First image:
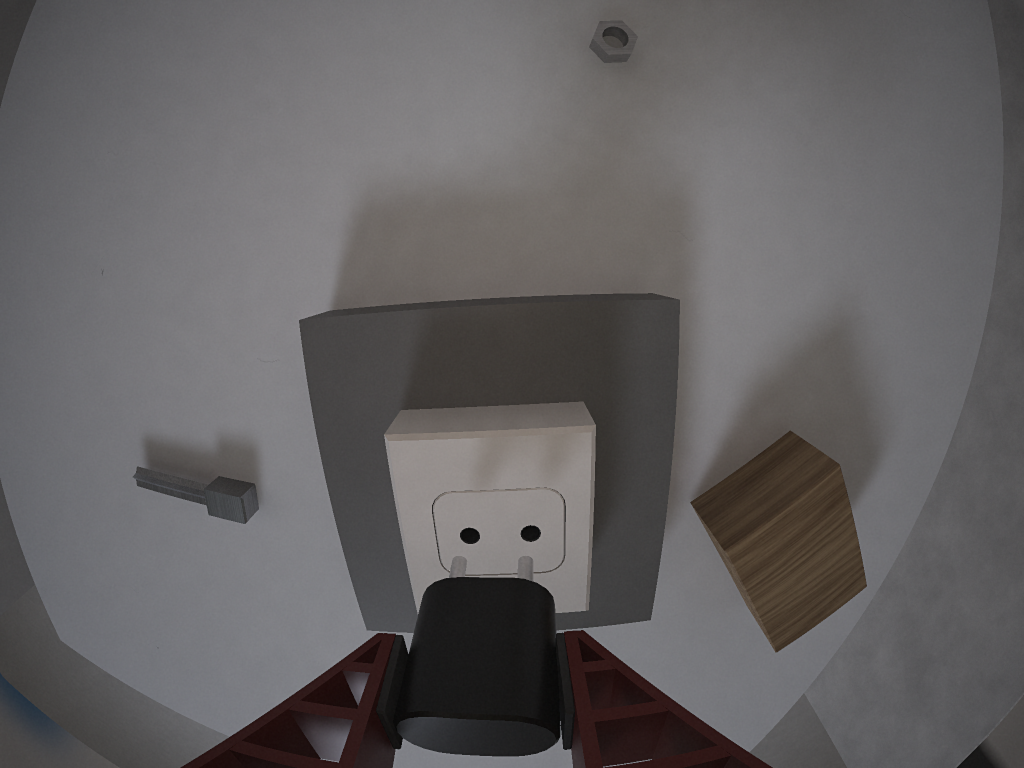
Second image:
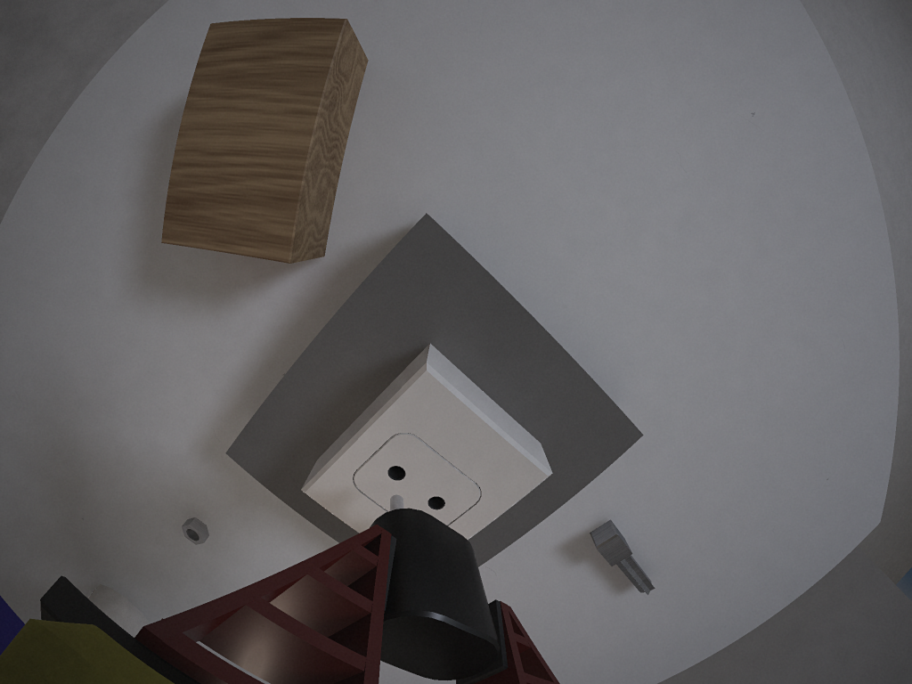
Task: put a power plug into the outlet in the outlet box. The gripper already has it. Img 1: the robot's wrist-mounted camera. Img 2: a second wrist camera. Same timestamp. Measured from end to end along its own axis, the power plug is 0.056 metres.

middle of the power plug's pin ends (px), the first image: (492, 560)
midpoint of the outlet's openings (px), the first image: (500, 535)
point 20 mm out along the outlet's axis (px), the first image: (499, 574)
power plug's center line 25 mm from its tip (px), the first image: (486, 628)
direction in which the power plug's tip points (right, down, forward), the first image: [0.03, -0.38, 0.92]
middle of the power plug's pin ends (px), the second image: (418, 514)
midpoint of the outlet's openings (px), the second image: (416, 488)
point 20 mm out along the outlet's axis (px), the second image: (412, 524)
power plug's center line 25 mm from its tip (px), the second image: (423, 565)
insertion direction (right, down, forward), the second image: [-0.01, -0.26, 0.97]
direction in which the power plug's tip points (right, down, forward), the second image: [-0.13, -0.21, 0.97]
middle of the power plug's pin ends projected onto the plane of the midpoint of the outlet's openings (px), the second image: (421, 491)
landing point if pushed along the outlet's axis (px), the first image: (493, 535)

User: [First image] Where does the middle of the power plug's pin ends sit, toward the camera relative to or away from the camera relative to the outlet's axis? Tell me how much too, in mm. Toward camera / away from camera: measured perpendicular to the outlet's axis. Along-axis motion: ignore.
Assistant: 0.2 mm away

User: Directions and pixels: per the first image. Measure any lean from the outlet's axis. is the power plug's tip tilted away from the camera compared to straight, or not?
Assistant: no

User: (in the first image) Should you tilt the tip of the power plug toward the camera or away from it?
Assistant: away

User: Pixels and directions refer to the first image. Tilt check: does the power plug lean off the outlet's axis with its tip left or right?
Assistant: right

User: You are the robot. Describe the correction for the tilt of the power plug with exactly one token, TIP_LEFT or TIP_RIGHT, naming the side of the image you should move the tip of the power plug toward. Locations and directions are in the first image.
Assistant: TIP_LEFT
